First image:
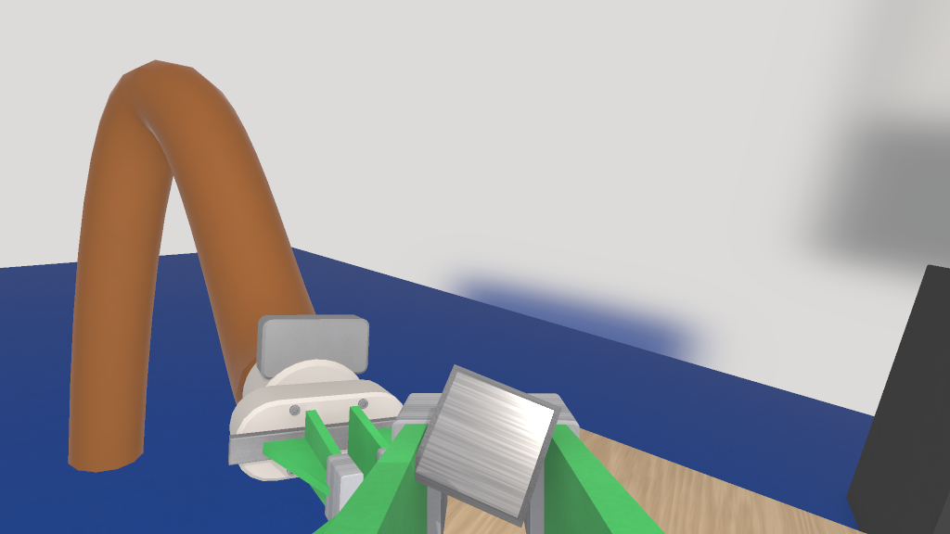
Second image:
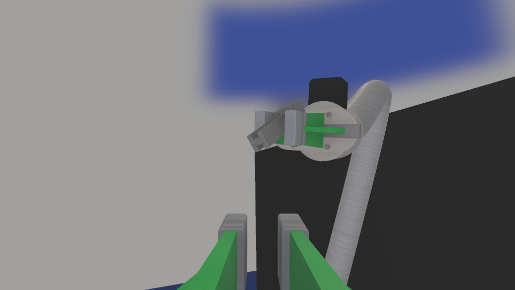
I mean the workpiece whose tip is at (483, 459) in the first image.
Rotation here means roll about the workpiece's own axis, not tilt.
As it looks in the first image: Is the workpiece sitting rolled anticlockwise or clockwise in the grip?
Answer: Clockwise

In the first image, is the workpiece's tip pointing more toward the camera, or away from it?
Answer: Away
